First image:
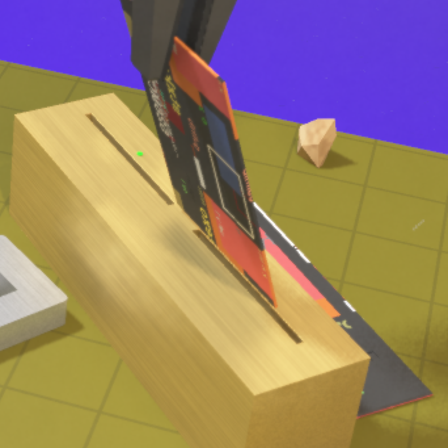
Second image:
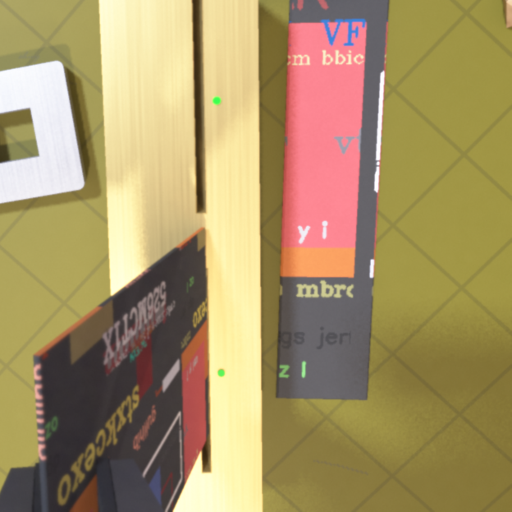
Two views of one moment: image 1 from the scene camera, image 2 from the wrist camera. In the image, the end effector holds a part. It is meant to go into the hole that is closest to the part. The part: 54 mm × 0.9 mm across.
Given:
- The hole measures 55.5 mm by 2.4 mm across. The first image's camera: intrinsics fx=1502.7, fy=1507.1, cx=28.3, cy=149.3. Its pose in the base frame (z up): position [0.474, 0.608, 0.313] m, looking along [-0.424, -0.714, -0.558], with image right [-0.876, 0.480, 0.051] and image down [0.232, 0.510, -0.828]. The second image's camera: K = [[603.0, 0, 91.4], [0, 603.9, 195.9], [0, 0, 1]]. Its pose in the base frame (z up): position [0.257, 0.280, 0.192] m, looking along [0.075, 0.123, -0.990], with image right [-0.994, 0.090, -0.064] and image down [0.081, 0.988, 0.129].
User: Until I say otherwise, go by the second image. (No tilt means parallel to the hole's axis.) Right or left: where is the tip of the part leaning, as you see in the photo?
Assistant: right
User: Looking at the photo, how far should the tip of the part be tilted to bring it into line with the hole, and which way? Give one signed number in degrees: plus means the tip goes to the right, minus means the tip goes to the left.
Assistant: -19°
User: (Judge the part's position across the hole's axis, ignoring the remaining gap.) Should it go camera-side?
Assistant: No.
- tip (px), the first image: [225, 253]
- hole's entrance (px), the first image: [245, 283]
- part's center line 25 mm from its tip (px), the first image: [210, 194]
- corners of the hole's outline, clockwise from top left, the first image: [192, 230], [199, 229], [303, 341], [296, 343]
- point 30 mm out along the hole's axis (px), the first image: [259, 199]
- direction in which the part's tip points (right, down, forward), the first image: [0.26, 0.71, 0.66]
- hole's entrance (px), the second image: [204, 373]
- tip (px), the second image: [205, 332]
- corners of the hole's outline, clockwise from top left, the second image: [197, 269], [207, 268], [211, 472], [202, 472]
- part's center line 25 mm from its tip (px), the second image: [179, 371]
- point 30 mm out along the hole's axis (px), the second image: [222, 432]
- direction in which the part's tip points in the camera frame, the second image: [0.40, -0.13, 0.91]
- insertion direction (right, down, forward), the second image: [0.06, -0.13, 0.99]
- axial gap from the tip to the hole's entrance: 2.3 mm
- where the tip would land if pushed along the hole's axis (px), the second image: [204, 328]
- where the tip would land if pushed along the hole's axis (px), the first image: [224, 259]
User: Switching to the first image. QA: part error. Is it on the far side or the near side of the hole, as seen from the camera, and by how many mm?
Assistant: Far side, 9.5 mm
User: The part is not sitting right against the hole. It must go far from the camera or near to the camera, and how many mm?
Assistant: Near to the camera, by 9.5 mm.
